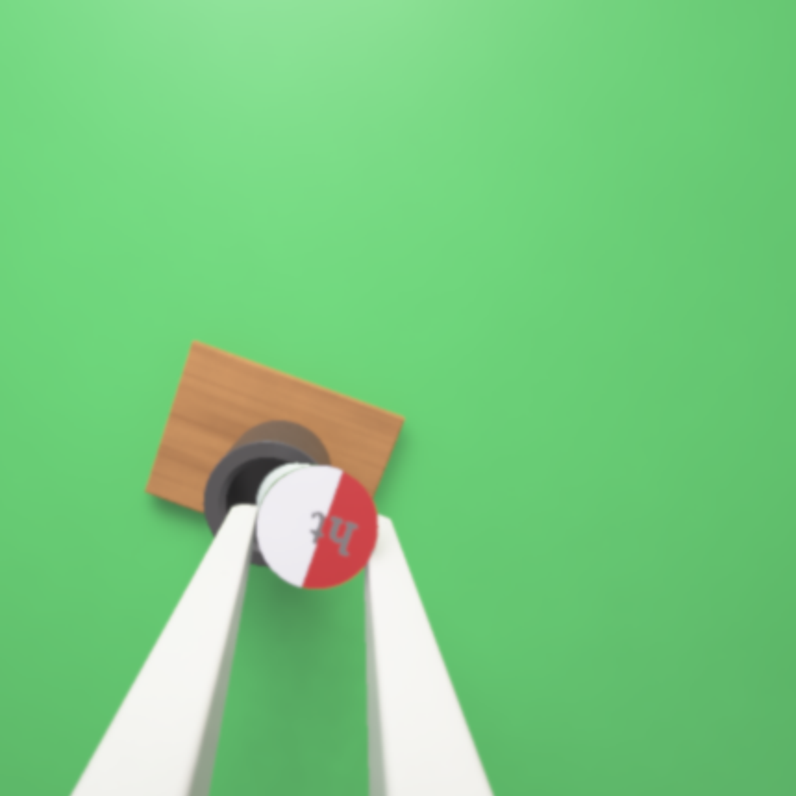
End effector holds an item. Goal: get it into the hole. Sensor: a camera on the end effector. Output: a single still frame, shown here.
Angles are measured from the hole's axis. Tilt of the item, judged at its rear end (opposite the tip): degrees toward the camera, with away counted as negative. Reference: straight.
13°

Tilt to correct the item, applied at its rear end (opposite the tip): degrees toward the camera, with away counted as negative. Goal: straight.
-13°

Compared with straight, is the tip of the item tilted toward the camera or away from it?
The tip is tilted 13° away from the camera.

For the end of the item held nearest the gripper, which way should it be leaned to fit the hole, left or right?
left

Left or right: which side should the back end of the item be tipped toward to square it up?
Left

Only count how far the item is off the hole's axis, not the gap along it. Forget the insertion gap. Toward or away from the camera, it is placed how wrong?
Too much toward the camera

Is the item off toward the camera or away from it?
toward

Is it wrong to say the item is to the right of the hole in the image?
No
